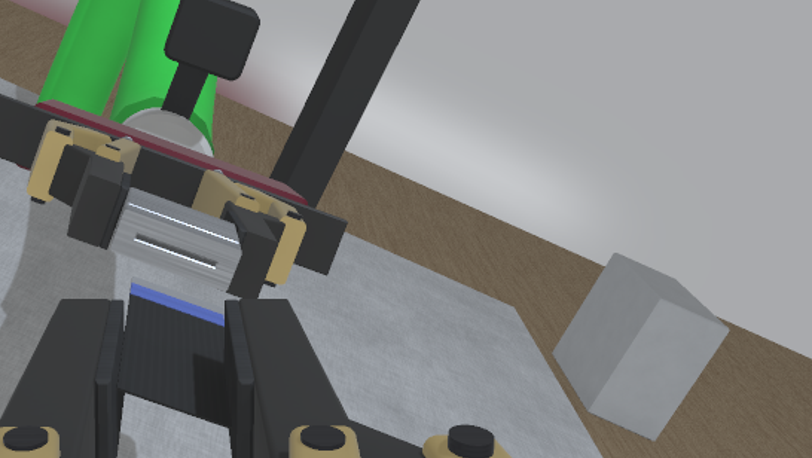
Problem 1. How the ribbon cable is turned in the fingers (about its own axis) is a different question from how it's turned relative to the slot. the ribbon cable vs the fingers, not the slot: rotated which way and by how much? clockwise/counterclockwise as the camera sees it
clockwise, 20.4°
